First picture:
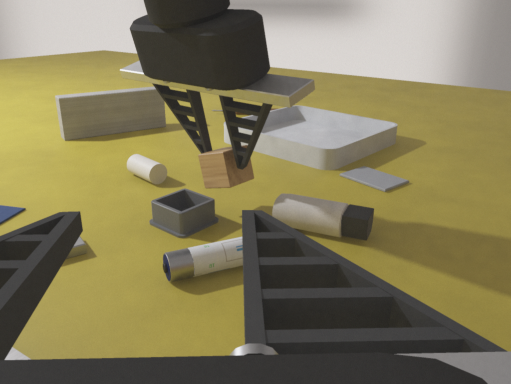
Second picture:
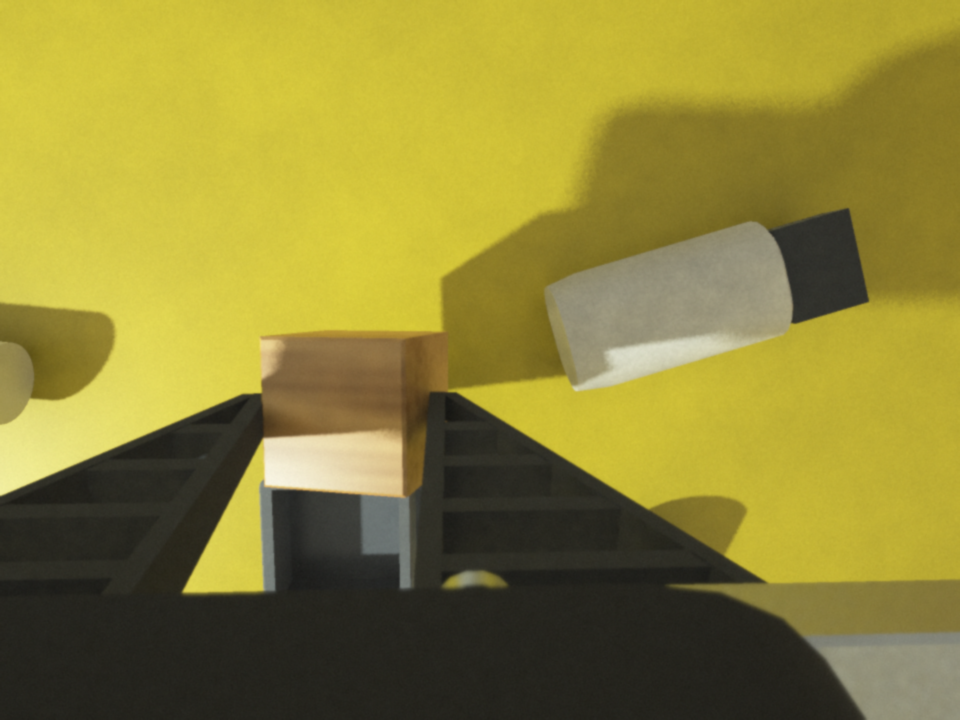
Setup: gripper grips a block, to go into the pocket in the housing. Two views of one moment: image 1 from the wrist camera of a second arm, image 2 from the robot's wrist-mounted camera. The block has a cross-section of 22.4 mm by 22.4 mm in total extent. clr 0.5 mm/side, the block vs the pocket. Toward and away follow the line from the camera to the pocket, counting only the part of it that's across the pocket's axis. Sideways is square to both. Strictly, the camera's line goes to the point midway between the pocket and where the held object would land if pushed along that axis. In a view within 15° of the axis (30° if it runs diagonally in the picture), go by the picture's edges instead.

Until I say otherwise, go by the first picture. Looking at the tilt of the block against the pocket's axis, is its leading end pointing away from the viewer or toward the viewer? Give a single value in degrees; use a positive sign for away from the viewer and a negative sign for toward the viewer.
-12
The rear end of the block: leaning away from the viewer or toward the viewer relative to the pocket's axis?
away
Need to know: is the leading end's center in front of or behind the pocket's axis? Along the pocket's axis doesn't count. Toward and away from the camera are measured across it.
behind
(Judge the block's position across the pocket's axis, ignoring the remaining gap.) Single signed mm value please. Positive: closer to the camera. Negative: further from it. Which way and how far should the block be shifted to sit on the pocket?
13.1
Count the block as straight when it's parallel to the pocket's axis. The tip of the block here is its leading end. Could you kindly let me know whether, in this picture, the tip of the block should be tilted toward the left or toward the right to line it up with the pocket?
The tip should be tilted toward the left.
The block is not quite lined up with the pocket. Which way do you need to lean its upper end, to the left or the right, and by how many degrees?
To the right, 10°
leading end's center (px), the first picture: (229, 183)
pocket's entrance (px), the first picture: (183, 199)
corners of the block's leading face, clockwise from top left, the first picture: (206, 188), (229, 180), (253, 179), (230, 187)
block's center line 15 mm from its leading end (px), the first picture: (225, 160)
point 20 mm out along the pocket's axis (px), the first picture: (181, 168)
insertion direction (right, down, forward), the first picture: [-0.01, 0.93, 0.37]
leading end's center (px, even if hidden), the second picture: (387, 394)
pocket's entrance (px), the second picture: (336, 549)
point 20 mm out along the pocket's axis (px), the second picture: (313, 602)
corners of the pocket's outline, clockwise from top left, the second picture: (271, 489), (398, 488), (400, 607), (276, 610)
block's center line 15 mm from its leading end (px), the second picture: (351, 408)
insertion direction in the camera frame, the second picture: [-0.04, -0.11, 0.99]
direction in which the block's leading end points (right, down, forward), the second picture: [0.23, -0.09, 0.97]
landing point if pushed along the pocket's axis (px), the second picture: (390, 390)
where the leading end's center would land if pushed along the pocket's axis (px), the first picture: (229, 190)
